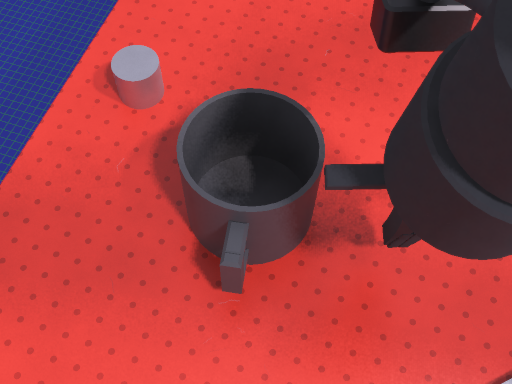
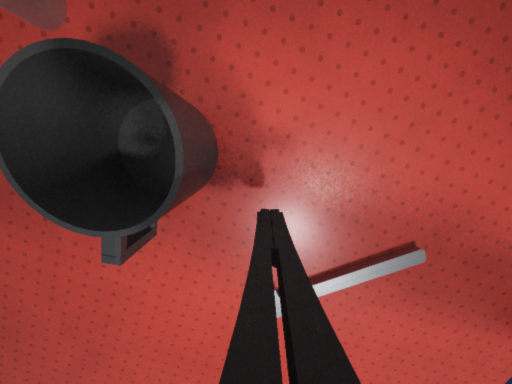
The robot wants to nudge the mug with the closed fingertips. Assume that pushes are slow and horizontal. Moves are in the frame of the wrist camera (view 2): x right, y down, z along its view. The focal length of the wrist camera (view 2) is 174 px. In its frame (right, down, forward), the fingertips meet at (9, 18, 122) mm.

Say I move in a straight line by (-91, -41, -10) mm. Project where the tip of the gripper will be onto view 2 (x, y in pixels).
(129, 156)

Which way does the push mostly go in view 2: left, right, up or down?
left

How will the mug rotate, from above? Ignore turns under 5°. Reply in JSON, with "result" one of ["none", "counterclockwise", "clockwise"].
{"result": "none"}

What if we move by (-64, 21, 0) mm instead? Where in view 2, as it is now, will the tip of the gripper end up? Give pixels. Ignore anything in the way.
(178, 247)

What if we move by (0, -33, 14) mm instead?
(267, 173)

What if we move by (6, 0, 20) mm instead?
(274, 213)

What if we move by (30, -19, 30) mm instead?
(300, 190)

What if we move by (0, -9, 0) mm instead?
(269, 205)

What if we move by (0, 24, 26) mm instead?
(266, 241)

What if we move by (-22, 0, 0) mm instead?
(238, 217)
